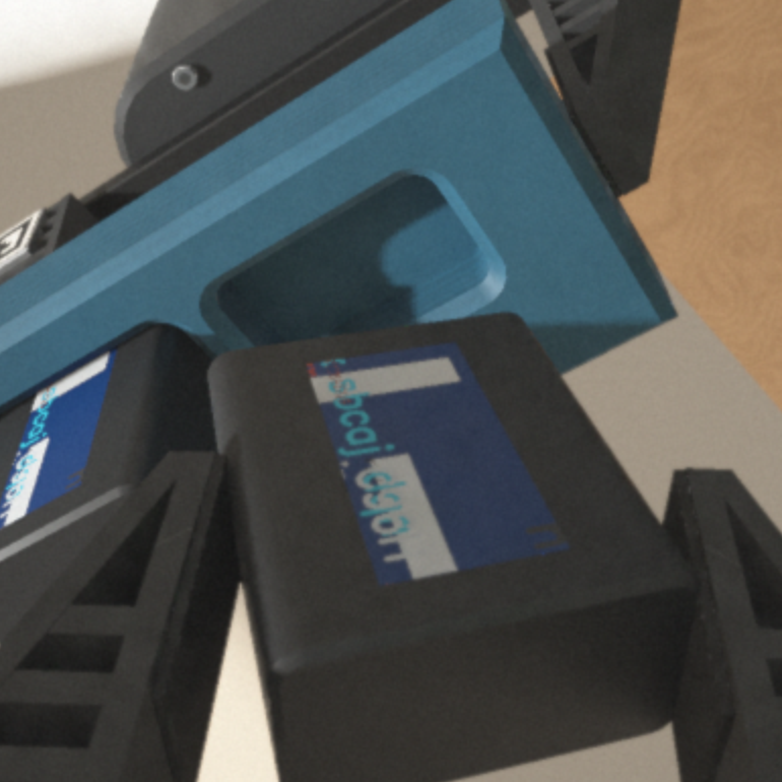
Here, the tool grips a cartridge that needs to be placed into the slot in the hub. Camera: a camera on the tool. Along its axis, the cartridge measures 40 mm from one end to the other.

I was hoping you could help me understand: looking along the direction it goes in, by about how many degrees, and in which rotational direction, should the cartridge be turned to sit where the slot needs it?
32° counterclockwise

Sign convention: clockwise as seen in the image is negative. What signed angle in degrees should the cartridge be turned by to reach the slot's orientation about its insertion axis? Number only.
32

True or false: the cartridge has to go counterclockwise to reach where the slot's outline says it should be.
True.

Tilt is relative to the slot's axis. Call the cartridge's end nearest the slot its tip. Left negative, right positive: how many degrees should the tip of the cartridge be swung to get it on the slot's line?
12°

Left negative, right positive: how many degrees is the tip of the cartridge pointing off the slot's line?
-12°

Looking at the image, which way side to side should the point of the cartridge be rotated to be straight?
Right

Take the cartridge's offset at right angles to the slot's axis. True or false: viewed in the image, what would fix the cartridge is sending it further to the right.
False

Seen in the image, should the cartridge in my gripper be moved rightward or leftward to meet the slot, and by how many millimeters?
Leftward, 1.9 mm

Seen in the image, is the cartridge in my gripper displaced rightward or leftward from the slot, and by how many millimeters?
Rightward, 1.9 mm

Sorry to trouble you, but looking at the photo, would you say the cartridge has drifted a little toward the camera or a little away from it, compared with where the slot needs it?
toward

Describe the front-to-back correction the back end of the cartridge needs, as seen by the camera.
Leaning away from the camera
